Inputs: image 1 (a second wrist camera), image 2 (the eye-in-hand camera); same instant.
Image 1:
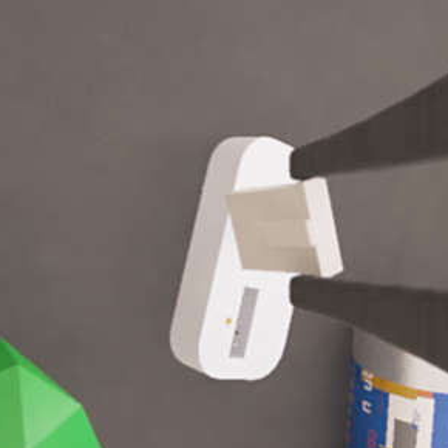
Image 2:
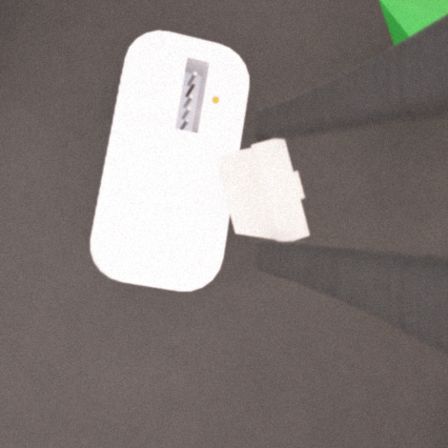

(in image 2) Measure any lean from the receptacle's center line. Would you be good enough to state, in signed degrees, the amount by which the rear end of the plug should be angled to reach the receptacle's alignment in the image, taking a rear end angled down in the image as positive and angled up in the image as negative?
-7°
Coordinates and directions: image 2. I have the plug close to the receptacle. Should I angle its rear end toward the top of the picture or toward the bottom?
Top
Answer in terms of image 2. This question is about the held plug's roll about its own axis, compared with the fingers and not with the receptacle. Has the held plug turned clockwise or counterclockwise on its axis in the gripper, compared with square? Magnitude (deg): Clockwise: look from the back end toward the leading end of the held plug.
16° counterclockwise
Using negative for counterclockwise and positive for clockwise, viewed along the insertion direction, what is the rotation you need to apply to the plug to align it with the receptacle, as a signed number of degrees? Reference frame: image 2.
+27°
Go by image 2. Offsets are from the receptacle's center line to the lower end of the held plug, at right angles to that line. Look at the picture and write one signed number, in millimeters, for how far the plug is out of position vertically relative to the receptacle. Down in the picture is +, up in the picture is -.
+23.9 mm
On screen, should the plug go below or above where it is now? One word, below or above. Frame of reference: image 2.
above
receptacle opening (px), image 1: (244, 322)
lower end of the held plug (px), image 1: (241, 229)
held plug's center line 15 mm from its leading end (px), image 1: (286, 228)
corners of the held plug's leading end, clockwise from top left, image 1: (223, 193), (241, 188), (258, 262), (240, 269)
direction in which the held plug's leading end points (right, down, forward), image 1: [-0.62, 0.00, 0.78]
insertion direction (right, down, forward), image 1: [-0.68, -0.13, 0.72]
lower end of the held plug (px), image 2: (235, 192)
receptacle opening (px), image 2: (192, 95)
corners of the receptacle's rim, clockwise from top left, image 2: (186, 56), (210, 62), (198, 134), (174, 128)
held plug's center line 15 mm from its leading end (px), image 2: (261, 191)
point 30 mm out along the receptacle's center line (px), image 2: (223, 47)
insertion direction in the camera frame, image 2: [-0.21, 0.13, 0.97]
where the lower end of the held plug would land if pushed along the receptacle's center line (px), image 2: (230, 195)
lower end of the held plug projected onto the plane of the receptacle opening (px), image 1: (227, 226)
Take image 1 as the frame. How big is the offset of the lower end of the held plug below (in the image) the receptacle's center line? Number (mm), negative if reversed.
-21.6
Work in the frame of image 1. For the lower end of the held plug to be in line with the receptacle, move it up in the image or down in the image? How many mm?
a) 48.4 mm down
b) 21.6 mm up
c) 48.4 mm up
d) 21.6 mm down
d
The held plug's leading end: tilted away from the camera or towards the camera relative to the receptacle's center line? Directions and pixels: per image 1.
away
